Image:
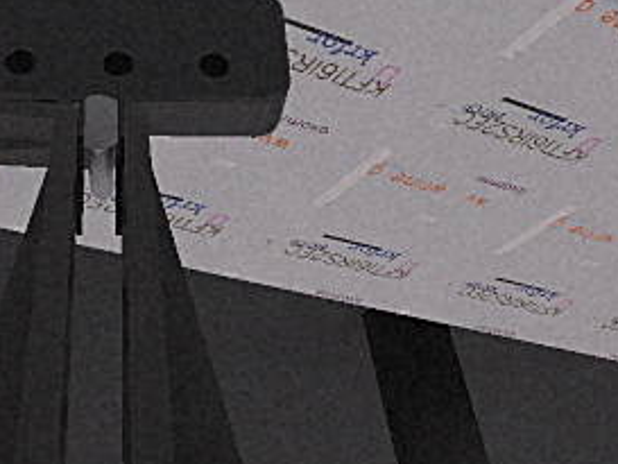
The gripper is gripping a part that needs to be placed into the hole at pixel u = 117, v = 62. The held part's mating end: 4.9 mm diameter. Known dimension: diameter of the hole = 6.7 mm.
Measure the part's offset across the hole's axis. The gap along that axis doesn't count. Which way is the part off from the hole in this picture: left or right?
left
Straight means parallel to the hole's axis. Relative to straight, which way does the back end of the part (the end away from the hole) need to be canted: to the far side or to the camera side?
Far side
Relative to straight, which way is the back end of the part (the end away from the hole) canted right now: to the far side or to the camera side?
Camera side
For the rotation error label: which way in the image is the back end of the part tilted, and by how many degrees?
Left, 2°
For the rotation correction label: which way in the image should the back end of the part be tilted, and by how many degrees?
Right, 2°
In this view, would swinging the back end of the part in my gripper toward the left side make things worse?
Yes
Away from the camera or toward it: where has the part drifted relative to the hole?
Toward it
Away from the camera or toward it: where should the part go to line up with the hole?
Away from it
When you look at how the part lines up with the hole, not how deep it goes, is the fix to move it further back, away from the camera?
Yes
